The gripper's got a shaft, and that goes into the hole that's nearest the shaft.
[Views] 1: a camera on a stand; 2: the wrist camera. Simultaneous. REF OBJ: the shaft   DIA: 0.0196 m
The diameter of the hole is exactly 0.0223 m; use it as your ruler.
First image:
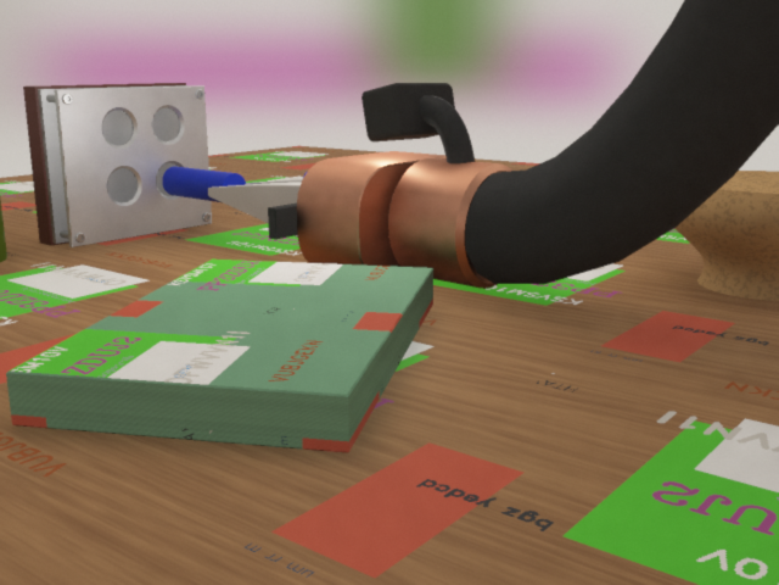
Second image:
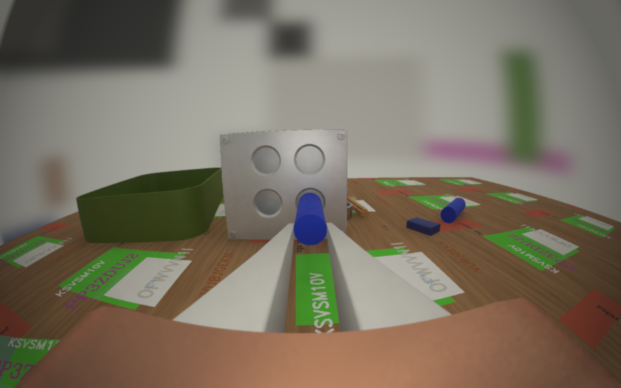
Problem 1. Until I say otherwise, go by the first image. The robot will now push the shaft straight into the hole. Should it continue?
Yes. It's lined up and straight, so push it straight in.
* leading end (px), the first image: (174, 181)
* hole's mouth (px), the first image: (172, 180)
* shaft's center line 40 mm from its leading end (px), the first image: (211, 185)
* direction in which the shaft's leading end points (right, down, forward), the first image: [-0.76, -0.16, 0.64]
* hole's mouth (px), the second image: (310, 202)
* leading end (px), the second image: (309, 203)
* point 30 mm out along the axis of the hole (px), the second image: (310, 212)
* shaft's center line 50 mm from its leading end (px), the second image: (310, 223)
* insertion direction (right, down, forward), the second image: [0.00, -0.21, 0.98]
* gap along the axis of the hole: 3.3 mm
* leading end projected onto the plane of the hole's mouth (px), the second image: (309, 202)
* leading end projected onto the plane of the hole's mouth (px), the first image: (171, 180)
